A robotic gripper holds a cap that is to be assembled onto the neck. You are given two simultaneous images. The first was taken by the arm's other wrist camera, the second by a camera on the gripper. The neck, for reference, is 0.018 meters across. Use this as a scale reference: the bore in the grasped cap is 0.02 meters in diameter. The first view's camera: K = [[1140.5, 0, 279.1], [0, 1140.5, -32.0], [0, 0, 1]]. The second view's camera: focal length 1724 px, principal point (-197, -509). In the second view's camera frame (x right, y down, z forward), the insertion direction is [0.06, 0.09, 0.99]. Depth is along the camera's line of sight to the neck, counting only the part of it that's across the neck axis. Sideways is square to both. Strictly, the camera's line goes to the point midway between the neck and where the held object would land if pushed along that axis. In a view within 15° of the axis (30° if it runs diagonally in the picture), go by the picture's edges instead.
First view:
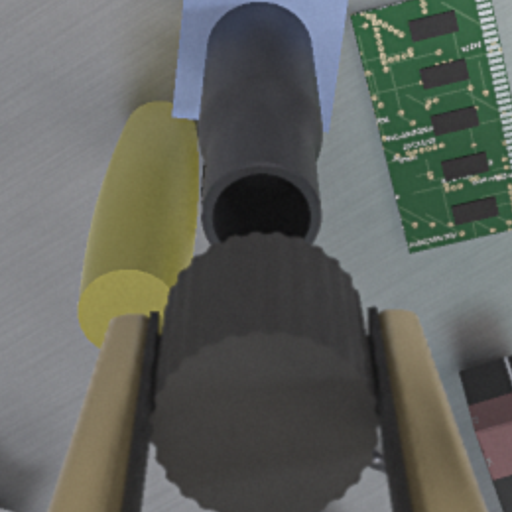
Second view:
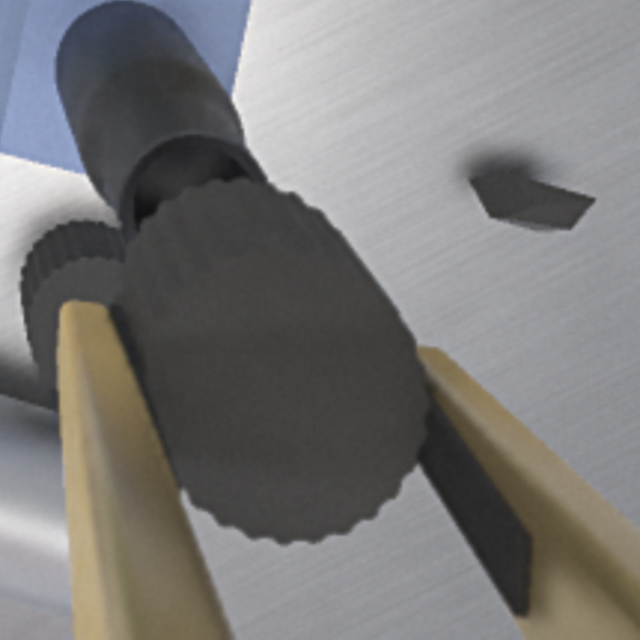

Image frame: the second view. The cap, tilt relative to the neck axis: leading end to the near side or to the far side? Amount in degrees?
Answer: 0.0°
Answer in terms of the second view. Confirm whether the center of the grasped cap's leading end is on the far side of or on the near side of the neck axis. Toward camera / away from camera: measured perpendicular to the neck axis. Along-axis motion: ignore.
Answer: Far side
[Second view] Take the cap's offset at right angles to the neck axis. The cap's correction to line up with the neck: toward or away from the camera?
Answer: Toward
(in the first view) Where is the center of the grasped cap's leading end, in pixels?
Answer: (263, 320)
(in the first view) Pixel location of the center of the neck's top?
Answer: (261, 218)
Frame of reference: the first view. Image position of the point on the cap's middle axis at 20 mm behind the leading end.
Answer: (265, 428)
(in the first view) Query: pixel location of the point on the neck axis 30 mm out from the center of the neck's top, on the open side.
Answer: (263, 341)
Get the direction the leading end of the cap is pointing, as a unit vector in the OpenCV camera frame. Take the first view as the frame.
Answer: [-0.02, -0.30, 0.95]
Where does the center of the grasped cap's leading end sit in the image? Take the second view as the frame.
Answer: (240, 308)
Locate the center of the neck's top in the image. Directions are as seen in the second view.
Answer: (197, 212)
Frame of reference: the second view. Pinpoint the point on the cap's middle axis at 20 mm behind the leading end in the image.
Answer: (283, 393)
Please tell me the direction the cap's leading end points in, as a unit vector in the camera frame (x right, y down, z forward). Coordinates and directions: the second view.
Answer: [0.06, 0.09, 0.99]
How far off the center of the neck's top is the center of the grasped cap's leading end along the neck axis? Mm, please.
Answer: 26.9 mm
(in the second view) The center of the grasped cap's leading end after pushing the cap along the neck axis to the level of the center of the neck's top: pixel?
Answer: (196, 220)
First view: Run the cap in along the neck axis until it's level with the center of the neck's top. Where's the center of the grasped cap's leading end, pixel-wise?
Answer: (262, 212)
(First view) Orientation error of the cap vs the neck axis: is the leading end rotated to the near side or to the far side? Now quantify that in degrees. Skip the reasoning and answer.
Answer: Far side, 0.1°
